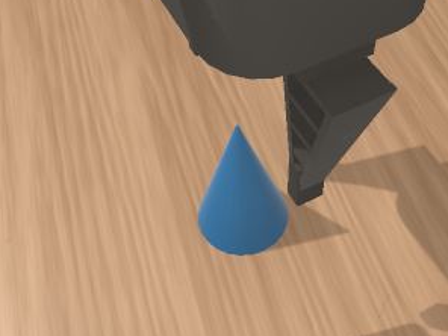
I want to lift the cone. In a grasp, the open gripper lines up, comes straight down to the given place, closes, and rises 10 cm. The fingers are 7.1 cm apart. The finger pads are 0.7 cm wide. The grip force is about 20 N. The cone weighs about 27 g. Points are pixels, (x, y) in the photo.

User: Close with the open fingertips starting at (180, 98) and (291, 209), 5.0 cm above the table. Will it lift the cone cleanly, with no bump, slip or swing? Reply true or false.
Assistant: true
